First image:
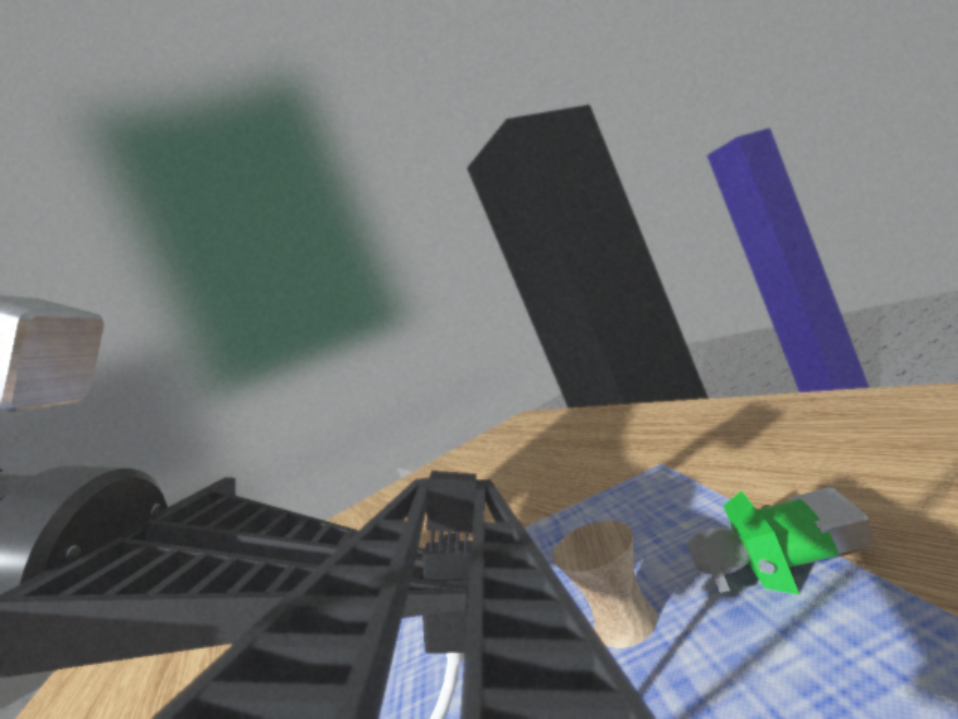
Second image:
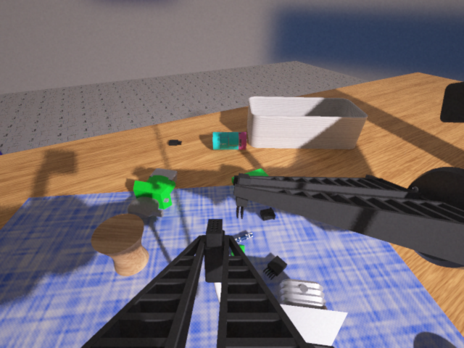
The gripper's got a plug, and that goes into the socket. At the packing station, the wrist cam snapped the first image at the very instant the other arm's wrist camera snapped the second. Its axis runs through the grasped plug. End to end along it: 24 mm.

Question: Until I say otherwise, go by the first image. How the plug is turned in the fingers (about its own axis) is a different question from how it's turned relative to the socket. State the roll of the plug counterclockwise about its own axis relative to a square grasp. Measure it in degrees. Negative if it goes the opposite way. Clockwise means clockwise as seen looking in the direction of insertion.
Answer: 0

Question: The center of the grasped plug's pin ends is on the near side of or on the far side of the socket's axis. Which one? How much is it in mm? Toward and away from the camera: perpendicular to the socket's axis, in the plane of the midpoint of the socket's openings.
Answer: near side, 15 mm

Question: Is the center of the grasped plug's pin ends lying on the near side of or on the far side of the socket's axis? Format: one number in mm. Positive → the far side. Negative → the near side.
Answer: -15

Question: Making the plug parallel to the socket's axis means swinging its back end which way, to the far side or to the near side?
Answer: far side

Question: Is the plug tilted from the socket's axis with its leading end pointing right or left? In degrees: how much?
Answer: left, 7 deg
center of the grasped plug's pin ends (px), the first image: (448,549)
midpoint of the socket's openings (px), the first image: (448,547)
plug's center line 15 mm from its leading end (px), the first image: (451,503)
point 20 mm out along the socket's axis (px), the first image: (444,488)
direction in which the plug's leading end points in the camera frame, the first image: [-0.07, 0.98, 0.18]
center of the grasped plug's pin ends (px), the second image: (239,215)
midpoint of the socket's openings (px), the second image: (214,225)
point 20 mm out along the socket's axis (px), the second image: (213,194)
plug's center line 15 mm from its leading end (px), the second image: (242,190)
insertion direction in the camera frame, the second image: [0.00, 0.95, 0.31]
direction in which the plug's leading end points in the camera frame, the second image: [-0.12, 0.98, 0.18]
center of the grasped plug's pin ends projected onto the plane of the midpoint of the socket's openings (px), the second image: (239,224)
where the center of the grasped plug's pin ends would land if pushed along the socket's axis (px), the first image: (449,569)
